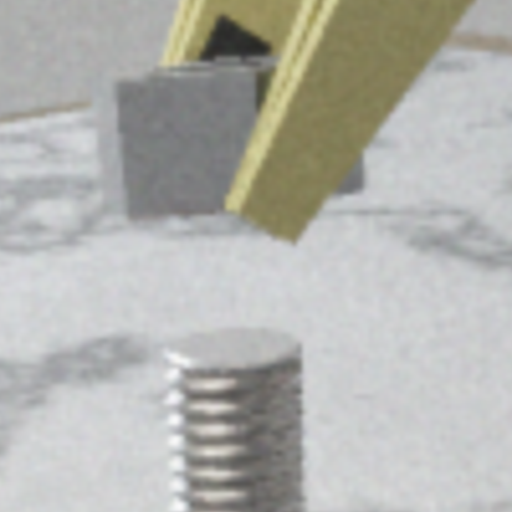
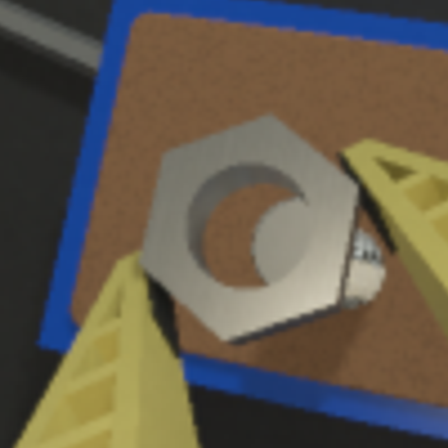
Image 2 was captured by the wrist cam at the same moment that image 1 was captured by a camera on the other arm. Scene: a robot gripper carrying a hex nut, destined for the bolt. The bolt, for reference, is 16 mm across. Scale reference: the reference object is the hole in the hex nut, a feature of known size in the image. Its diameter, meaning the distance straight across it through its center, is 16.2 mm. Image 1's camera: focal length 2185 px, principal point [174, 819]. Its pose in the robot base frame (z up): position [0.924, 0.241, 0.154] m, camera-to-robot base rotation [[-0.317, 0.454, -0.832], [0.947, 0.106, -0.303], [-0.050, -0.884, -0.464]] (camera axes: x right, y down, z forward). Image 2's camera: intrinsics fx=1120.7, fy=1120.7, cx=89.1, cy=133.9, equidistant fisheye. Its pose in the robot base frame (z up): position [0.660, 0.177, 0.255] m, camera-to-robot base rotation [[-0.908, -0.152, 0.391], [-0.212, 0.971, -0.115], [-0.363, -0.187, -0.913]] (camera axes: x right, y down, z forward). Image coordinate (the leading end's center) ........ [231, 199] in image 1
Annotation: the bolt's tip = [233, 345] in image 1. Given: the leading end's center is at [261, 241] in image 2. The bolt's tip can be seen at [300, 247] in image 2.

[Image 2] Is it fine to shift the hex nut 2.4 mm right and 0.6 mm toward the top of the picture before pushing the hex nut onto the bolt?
Not yet. Swing the hex nut's back end 5.8 degrees left and 2.8 degrees toward the bottom of the picture, pivoting on its leading end. Then make that move, and push it straight on.
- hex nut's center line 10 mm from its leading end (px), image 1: [224, 101]
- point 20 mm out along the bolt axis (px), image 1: [226, 161]
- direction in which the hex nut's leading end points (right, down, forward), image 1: [0.09, 0.93, 0.37]
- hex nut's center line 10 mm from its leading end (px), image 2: [251, 230]
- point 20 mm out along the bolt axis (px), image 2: [272, 233]
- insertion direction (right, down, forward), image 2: [0.36, 0.19, 0.91]
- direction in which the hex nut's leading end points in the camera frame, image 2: [0.27, 0.24, 0.93]
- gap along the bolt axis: 16.5 mm
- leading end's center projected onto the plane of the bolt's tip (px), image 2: [284, 252]
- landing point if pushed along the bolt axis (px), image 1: [237, 350]
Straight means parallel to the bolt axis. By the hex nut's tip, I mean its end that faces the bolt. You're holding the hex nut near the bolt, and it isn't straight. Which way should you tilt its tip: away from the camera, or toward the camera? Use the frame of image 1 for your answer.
away
